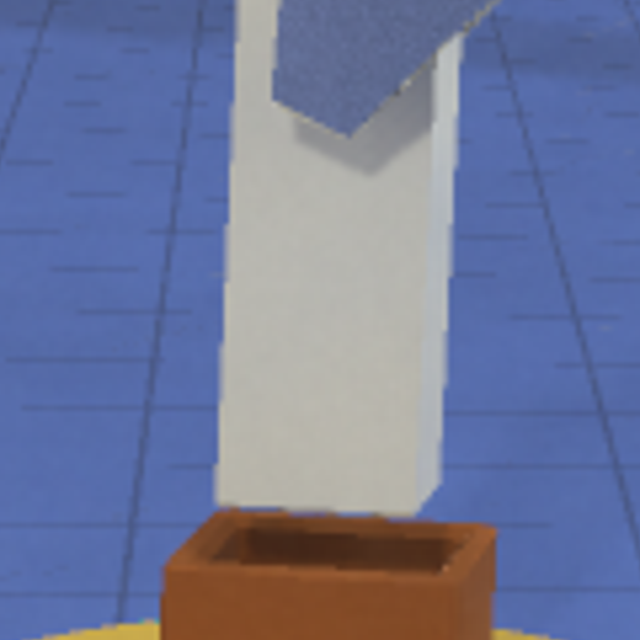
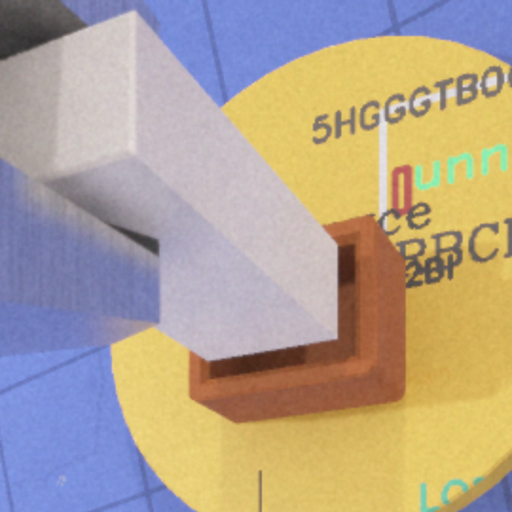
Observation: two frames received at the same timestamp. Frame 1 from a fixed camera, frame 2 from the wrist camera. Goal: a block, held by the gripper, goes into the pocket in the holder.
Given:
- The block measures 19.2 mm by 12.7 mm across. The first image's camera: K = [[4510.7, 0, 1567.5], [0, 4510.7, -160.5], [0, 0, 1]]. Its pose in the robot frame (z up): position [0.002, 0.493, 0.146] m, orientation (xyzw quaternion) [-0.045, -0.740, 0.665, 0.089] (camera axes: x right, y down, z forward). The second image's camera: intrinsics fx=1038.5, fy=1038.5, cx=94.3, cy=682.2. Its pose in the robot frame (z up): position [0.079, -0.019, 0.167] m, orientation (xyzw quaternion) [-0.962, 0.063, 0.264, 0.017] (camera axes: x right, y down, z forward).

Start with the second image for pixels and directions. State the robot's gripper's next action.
It's lined up and straight, so guide it straight in.
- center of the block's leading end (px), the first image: (328, 498)
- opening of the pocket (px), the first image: (334, 544)
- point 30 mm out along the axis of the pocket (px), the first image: (347, 246)
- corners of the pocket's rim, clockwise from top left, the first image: (239, 517), (462, 530), (432, 571), (200, 558)
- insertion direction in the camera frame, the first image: [-0.07, 0.99, 0.10]
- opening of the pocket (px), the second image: (277, 311)
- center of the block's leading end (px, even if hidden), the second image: (271, 305)
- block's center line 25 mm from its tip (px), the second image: (195, 241)
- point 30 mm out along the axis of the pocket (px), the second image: (187, 234)
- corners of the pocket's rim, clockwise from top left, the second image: (206, 272), (353, 240), (353, 354), (206, 377)
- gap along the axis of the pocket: 4.4 mm
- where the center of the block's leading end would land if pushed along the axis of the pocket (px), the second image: (282, 315)
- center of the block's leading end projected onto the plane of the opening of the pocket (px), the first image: (326, 541)

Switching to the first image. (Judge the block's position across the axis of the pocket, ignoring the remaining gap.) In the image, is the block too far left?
Yes
